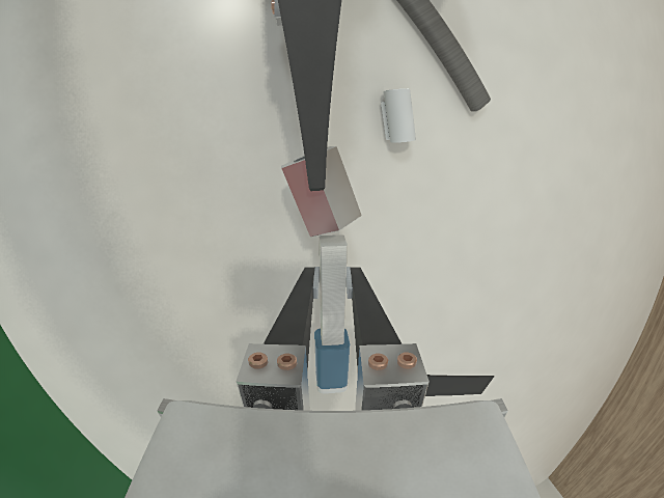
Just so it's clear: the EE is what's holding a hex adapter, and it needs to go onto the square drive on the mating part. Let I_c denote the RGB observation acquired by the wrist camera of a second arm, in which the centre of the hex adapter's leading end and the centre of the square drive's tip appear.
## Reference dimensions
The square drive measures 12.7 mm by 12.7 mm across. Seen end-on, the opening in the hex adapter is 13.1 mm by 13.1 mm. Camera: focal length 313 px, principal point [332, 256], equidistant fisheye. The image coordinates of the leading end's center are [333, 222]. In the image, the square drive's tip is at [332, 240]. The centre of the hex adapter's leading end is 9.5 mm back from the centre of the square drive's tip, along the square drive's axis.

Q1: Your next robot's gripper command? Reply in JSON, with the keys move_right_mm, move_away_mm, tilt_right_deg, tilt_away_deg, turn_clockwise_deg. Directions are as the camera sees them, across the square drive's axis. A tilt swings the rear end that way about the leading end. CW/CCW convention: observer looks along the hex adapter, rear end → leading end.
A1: {"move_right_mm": -0.2, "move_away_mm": 0.0, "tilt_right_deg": 21, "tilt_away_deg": -3, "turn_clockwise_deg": 5}

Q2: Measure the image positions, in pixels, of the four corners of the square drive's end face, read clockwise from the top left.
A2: [318, 235], [343, 234], [347, 245], [320, 246]

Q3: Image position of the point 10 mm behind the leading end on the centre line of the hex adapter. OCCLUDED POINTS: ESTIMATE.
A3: [325, 203]

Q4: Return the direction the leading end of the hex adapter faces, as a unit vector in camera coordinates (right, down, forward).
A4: [0.35, 0.85, 0.39]

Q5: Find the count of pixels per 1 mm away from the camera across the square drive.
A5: 0.9

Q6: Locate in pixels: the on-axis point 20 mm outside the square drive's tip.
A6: [333, 201]

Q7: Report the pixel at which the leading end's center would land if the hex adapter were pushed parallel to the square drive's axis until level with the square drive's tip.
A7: [333, 240]

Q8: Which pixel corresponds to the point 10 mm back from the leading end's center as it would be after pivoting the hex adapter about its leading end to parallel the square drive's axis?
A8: [333, 202]
